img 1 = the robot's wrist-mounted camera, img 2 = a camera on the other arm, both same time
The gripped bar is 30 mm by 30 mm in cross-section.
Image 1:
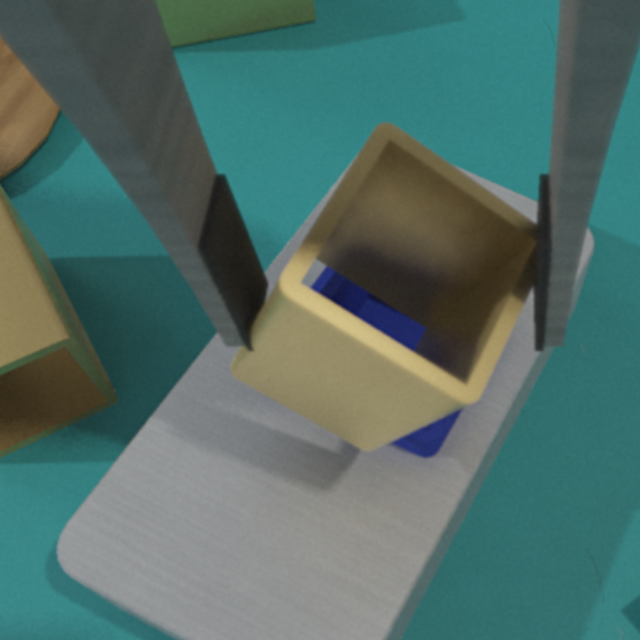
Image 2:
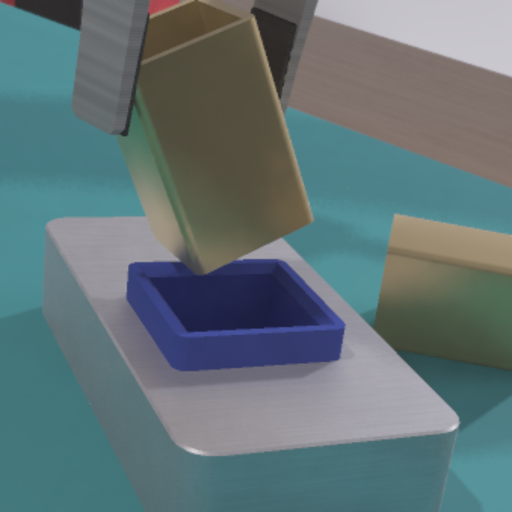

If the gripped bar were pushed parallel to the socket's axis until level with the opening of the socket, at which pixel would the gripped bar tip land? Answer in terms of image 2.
(227, 269)
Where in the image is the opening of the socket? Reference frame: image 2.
(235, 294)
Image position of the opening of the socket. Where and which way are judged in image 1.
(393, 327)
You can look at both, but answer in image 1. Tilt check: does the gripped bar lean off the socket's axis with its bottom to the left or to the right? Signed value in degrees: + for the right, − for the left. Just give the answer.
-18
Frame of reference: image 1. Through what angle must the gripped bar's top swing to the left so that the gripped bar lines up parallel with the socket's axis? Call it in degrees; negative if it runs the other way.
18
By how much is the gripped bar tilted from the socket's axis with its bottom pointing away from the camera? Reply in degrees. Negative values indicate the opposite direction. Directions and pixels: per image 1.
16
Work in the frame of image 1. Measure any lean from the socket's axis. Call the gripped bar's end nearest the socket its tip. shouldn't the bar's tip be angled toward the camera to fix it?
yes
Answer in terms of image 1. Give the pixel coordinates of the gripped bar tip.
(340, 347)
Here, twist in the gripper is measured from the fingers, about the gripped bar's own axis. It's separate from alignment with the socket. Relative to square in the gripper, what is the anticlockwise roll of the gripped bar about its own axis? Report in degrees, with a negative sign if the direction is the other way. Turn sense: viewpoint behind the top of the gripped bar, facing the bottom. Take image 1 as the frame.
-26
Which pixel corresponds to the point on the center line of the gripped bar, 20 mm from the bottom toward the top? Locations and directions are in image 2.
(205, 148)
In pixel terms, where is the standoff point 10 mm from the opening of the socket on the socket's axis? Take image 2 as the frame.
(239, 253)
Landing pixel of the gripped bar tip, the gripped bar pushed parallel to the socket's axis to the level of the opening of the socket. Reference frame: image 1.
(344, 373)
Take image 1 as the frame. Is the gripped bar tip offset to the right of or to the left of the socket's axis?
Left
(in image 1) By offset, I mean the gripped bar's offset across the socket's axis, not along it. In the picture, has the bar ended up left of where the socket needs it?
Yes
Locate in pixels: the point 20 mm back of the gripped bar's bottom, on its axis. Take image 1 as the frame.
(370, 316)
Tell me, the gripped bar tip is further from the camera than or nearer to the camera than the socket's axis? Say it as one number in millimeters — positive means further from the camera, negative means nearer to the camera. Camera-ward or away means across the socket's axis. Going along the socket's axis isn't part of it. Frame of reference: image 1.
-9.5
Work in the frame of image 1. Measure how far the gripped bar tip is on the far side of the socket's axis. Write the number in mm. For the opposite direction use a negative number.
-9.5
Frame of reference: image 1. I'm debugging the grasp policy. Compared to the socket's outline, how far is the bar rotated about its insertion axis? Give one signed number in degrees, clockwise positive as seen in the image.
-4°
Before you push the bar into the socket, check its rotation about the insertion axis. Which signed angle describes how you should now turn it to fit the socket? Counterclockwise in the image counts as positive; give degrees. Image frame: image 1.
-4°
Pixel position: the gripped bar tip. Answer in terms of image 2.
(231, 228)
